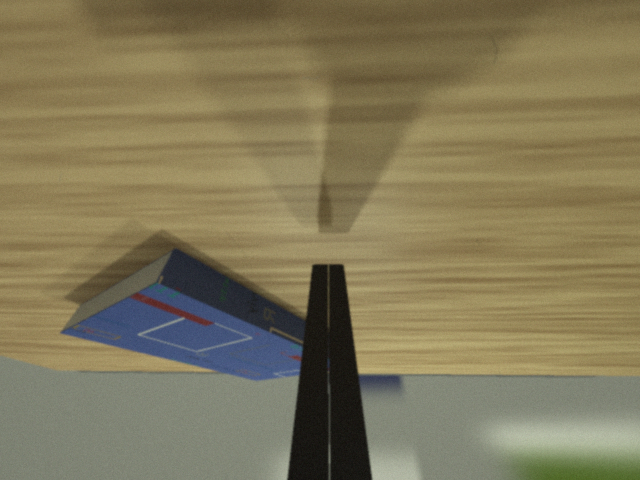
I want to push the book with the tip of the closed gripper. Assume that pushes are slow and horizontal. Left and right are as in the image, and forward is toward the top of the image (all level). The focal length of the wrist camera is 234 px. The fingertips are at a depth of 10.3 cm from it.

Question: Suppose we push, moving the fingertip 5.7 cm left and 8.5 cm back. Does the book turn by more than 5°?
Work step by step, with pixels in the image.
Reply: The push goes from (328, 269) to (245, 334).
In the image, it goes mostly left.
The center of mass is at (232, 340). Projected to the push's height, it's at (230, 347).
The push's line passes through the center of mass.
Pushing left, through the center of mass, slides it with almost no turn.
Answer: No.

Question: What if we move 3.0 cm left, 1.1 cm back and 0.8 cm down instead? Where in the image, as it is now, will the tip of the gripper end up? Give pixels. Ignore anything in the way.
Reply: (267, 268)

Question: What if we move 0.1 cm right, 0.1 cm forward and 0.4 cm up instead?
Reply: (330, 276)

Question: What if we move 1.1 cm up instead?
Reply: (328, 292)

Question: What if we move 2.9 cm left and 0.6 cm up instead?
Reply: (260, 280)
